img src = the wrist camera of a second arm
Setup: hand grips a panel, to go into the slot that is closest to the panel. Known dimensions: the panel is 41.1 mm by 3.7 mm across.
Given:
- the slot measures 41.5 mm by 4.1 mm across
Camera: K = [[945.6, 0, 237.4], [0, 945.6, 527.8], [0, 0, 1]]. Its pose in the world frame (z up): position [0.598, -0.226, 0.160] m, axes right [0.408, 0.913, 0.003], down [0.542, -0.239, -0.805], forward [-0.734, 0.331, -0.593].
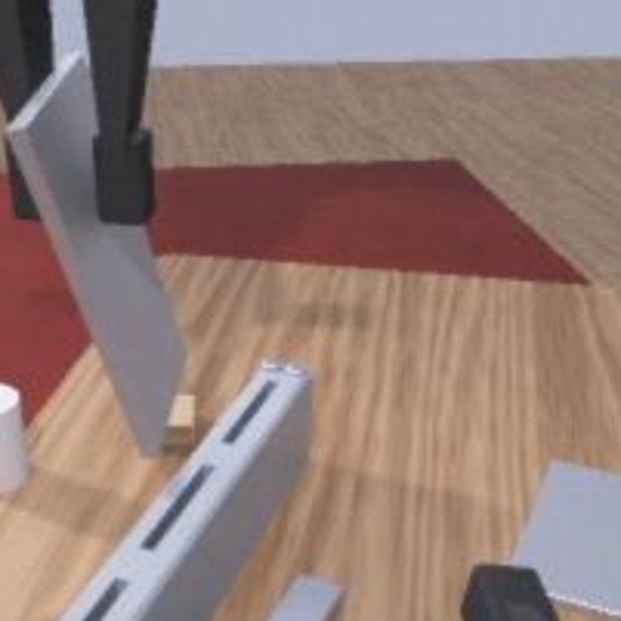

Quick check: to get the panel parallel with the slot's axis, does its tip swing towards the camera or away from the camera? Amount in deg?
towards, 4°
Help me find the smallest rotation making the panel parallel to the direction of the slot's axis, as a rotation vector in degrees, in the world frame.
[-16, 2, 0]
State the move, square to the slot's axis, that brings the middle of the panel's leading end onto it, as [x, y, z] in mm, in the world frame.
[-3.7, 3.6, 0.0]
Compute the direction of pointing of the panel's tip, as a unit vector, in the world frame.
[0.03, 0.28, -0.96]
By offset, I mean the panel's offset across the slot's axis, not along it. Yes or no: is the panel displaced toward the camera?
Yes
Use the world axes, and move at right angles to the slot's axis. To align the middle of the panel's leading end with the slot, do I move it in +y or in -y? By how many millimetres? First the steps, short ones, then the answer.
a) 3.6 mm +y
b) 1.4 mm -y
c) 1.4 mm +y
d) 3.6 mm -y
Move right ≈ 2.1 mm, along [0.34, 0.94, 0.00]
Move away from the camera ≈ 4.7 mm, along [-0.94, 0.34, 0.00]
y: 2.1 × 0.94 + 4.7 × 0.34 = 3.6 mm
Answer: a
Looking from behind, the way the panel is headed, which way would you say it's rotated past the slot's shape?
Counterclockwise.
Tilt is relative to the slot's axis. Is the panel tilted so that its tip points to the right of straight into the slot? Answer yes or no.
yes
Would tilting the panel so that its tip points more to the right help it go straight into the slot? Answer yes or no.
no
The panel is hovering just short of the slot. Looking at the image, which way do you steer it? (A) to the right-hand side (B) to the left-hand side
A
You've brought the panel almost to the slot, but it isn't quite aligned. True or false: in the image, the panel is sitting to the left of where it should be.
True
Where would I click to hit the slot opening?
(180,504)
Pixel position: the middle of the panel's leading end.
(167,405)
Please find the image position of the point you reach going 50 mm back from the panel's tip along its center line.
(92,208)
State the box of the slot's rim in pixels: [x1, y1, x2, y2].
[138, 463, 216, 551]
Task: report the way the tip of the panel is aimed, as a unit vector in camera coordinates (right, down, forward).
[0.26, 0.72, 0.64]
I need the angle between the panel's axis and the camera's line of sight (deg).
59°
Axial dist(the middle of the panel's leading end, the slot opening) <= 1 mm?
no
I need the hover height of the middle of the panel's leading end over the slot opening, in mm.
32.4 mm
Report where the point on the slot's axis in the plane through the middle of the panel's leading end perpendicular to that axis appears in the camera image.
(175,395)
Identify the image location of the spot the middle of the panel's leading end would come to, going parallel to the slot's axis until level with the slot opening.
(172,515)
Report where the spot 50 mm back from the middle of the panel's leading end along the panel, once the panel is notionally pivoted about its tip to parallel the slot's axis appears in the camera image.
(157,192)
